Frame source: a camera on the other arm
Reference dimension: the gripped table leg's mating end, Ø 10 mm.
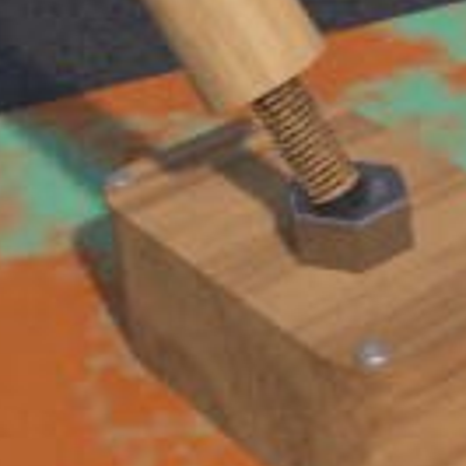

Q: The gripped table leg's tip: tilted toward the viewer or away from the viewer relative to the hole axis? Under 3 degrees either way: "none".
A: Toward
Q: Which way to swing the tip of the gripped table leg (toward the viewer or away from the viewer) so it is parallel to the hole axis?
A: Away
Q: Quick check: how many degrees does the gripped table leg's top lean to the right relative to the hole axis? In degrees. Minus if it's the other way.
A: -25
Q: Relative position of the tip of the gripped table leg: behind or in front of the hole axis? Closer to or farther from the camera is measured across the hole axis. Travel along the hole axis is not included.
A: In front
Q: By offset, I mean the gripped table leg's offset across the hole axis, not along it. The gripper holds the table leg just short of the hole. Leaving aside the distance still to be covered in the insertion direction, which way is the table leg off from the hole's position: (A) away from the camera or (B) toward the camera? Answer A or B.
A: B
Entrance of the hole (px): (348, 189)
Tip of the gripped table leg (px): (334, 189)
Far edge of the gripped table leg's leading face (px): (336, 179)
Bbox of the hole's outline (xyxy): [315, 172, 380, 206]
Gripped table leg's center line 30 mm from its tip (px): (244, 40)
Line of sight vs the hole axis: 59 degrees
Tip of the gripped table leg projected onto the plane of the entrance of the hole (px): (335, 200)
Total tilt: 29 degrees
